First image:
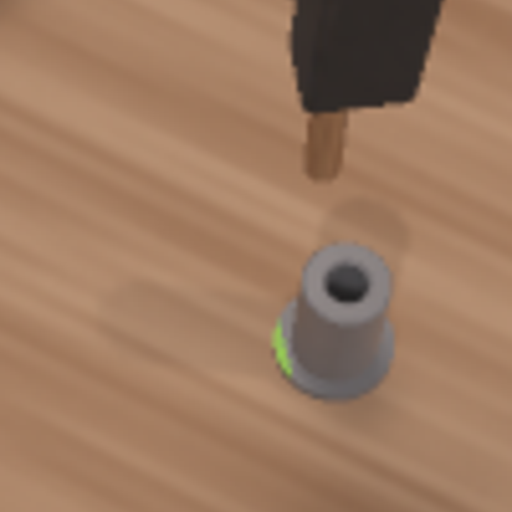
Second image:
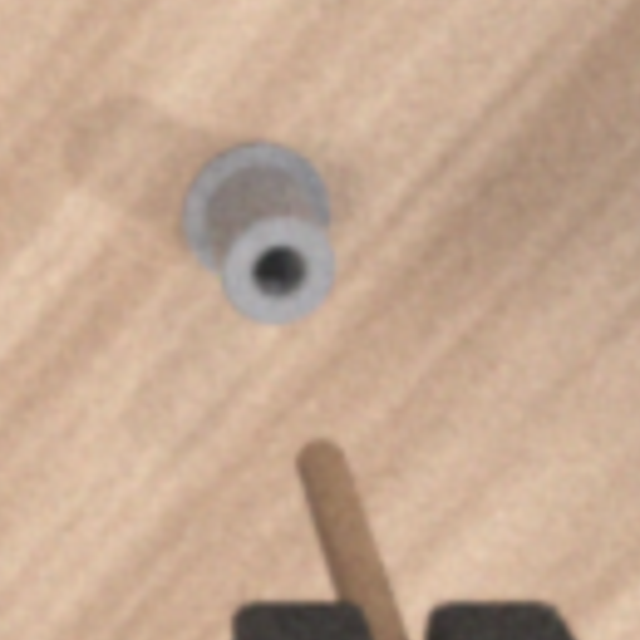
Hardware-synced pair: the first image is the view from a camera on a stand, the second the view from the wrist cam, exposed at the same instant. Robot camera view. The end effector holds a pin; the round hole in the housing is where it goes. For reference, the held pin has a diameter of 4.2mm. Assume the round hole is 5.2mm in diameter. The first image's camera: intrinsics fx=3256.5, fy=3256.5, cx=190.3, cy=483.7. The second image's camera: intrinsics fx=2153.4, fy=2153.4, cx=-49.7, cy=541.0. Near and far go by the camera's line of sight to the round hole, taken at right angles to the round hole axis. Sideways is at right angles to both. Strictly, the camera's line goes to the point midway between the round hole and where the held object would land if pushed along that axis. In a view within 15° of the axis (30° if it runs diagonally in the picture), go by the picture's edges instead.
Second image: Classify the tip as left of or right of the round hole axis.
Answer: left
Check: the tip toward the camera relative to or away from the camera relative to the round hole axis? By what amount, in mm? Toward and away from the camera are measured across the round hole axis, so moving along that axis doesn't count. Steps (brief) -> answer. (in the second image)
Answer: The second image: tip at (320, 461), round hole at (279, 273)
The first image: tip at (322, 165), round hole at (347, 282)
Let g be the gap along the axis, d the offset away from the second image's camera, and s the offset to the right in the second image
s ≈ -2.4 mm
In the second image it looks 16.0 mm out along the axis: 0.38 g + 0.93 d + 0.01 s = 16.0
In the first image it looks 12.0 mm out along the axis: 0.45 g - 0.62 d - 0.64 s = 12.0
Solving: g = 30.1 mm, d = 4.9 mm
So: 4.9 mm away
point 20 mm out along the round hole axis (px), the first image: (364, 203)
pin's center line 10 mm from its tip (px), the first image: (328, 121)
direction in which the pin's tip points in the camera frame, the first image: [-0.02, 0.38, 0.92]
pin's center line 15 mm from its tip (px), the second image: (348, 548)
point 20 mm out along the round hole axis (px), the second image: (310, 353)
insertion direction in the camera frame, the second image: [0.00, -0.46, 0.89]
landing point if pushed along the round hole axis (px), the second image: (273, 328)
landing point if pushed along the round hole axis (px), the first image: (300, 286)
